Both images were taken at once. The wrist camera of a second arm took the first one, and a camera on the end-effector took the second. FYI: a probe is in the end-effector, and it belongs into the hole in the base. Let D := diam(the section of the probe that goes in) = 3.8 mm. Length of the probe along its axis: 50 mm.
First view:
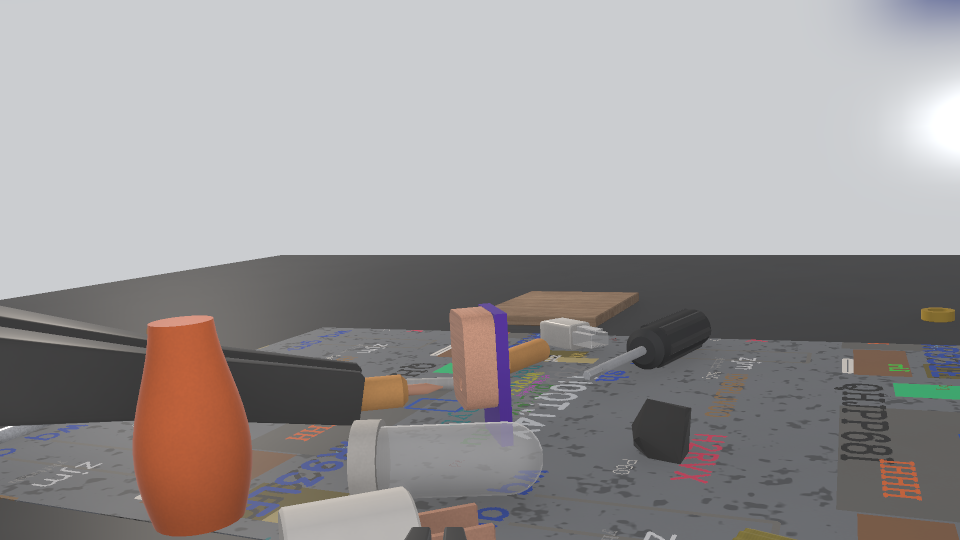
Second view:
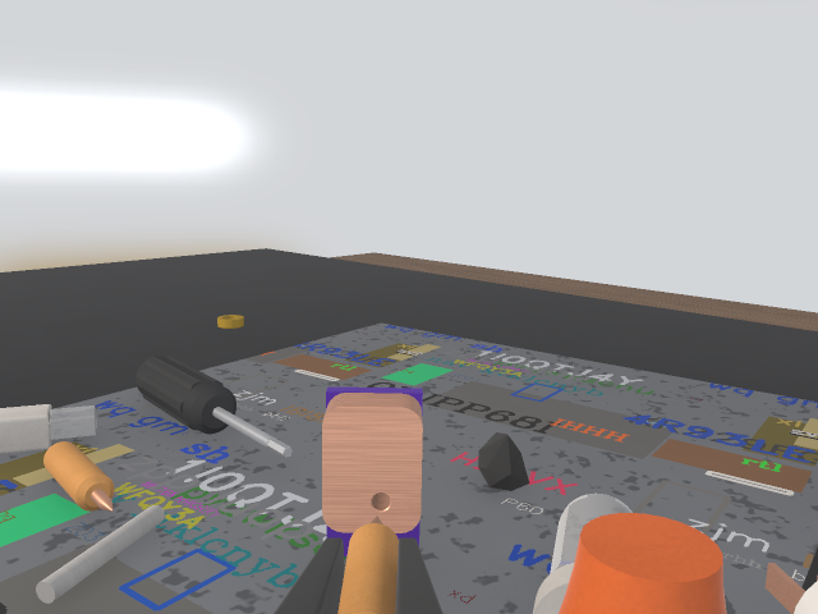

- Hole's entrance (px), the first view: x=460, y=383
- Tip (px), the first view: x=442, y=387
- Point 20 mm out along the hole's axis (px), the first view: x=403, y=389
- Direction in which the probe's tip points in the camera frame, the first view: [0.98, -0.06, 0.21]
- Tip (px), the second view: x=377, y=517
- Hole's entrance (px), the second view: x=380, y=502
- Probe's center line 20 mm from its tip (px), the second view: x=373, y=559
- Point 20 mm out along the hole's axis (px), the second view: x=377, y=543
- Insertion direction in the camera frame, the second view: [0.00, -0.19, 0.98]
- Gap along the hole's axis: 6 mm
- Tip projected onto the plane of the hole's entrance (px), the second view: x=378, y=505
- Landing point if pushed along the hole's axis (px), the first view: x=460, y=385
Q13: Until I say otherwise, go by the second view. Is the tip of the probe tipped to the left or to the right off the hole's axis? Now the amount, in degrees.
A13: 0 degrees
